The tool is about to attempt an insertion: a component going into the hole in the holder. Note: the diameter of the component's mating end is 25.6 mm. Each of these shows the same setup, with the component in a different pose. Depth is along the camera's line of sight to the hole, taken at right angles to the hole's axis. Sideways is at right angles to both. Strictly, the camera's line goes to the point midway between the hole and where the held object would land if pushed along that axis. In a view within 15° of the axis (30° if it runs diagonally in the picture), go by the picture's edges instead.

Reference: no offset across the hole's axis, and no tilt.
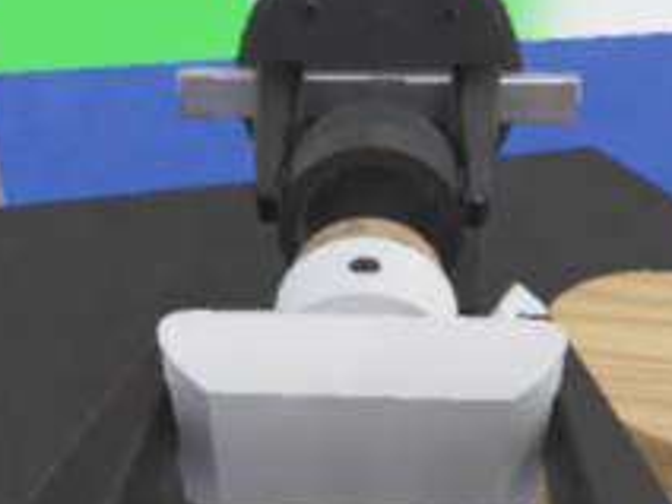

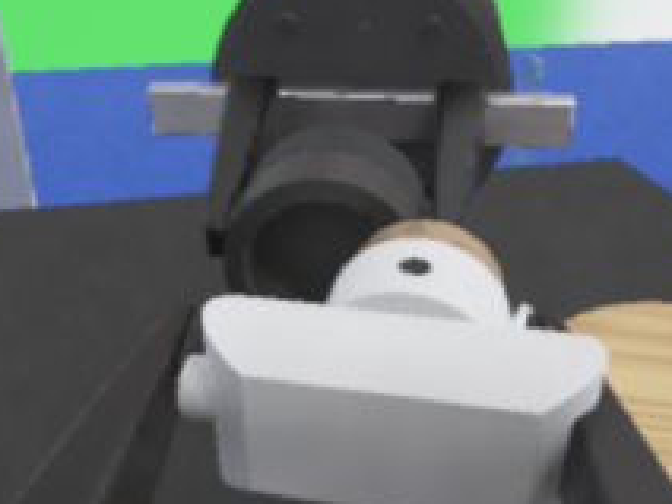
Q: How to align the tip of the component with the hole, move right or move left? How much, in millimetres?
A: Left, 17.9 mm
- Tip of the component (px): (426, 285)
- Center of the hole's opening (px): (322, 272)
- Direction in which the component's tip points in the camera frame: [0.20, -0.54, 0.82]

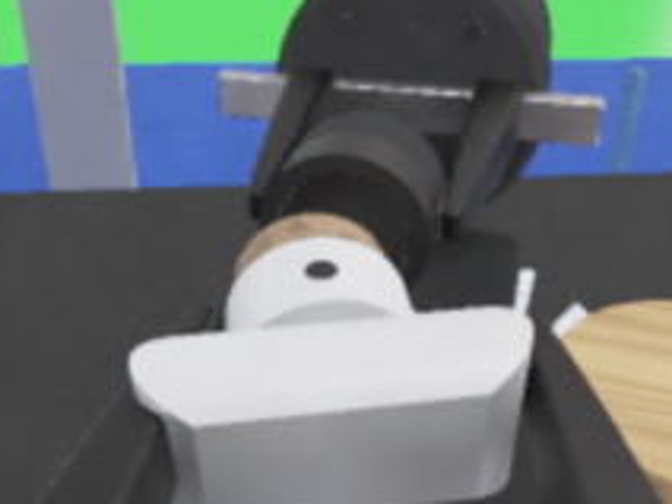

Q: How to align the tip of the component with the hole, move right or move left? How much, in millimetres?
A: Right, 2.3 mm
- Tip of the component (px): (310, 276)
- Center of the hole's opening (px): (343, 237)
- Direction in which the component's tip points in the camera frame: [-0.16, -0.61, 0.78]

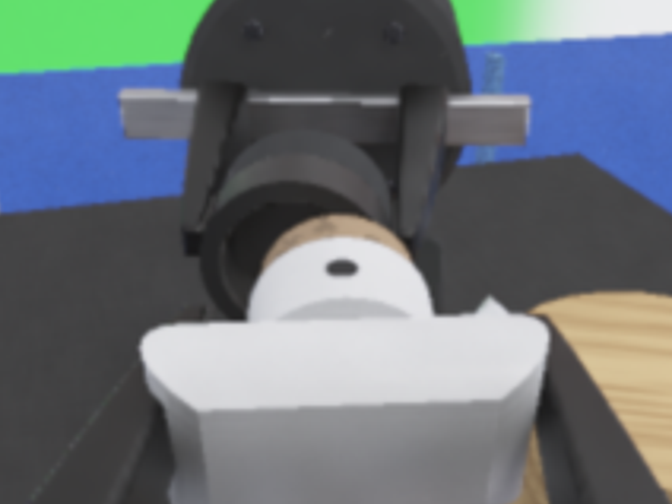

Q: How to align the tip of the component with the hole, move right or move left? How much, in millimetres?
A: Left, 7.7 mm

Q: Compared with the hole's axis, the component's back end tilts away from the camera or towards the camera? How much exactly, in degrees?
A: Away, 2 deg
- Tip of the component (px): (337, 278)
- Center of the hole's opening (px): (294, 269)
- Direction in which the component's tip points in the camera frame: [-0.06, -0.59, 0.81]

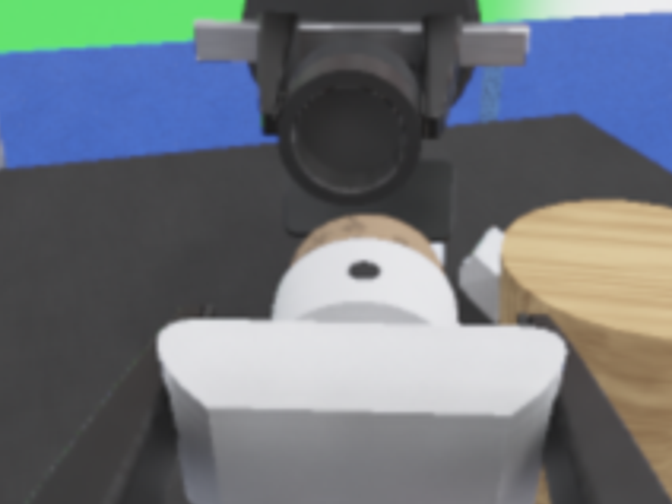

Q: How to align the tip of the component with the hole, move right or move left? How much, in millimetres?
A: Left, 5.8 mm

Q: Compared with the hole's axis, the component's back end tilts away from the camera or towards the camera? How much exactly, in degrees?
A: Away, 3 deg
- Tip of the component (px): (366, 277)
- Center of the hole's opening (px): (349, 141)
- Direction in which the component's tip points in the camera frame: [0.03, -0.61, 0.79]

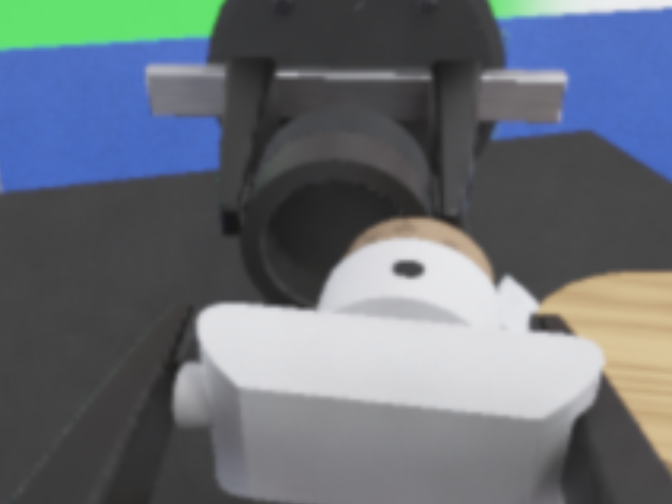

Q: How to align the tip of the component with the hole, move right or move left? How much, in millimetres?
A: Left, 13.9 mm

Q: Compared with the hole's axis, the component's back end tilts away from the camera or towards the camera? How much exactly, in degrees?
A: 0 deg
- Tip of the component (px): (416, 281)
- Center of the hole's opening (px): (337, 249)
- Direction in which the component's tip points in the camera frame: [0.16, -0.57, 0.80]

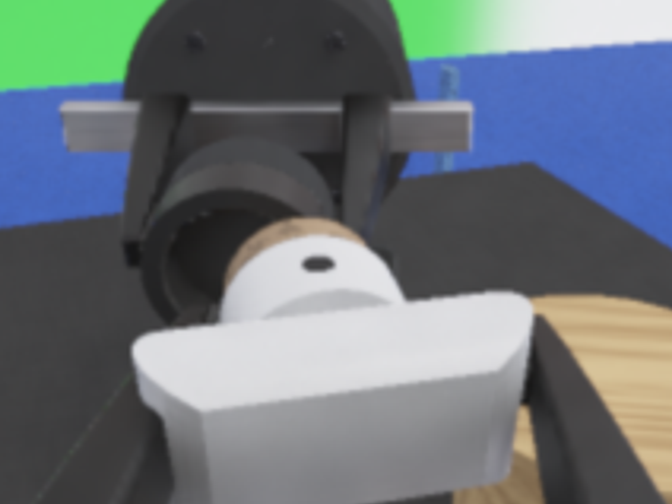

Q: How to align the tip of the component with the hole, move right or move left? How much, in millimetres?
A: Left, 10.9 mm
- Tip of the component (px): (300, 283)
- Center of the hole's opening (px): (237, 277)
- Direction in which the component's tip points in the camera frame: [-0.22, -0.54, 0.81]

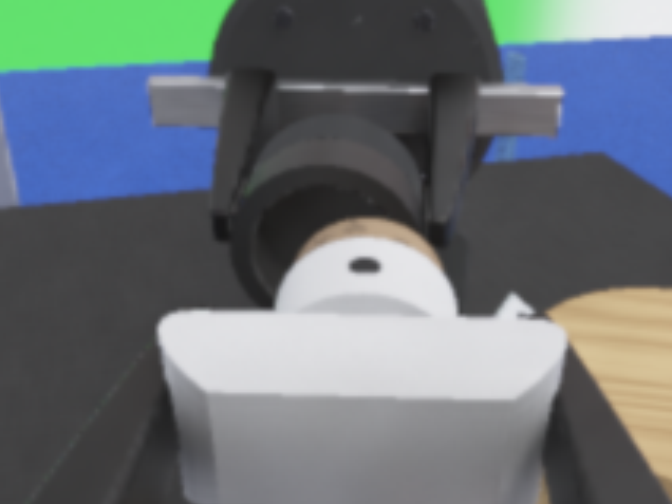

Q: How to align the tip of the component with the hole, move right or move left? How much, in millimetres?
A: Left, 7.9 mm

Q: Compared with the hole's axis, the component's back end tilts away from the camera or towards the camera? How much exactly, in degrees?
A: 0 deg
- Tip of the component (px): (367, 282)
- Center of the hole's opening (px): (325, 254)
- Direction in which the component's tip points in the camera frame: [0.04, -0.55, 0.83]
